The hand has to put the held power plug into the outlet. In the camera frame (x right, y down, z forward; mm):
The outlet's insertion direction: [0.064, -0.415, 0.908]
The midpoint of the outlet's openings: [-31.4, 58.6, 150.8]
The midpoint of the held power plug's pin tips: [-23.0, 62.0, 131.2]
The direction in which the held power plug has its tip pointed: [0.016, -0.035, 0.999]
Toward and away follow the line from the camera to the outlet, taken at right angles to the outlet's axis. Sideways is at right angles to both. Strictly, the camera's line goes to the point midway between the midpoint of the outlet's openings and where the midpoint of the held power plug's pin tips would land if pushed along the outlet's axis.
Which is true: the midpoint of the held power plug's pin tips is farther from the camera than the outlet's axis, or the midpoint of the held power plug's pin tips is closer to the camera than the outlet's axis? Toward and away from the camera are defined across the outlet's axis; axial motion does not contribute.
closer
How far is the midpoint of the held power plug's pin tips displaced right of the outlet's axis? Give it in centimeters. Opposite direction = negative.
0.8
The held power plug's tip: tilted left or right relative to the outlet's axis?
right
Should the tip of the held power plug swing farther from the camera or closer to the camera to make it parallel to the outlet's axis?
closer
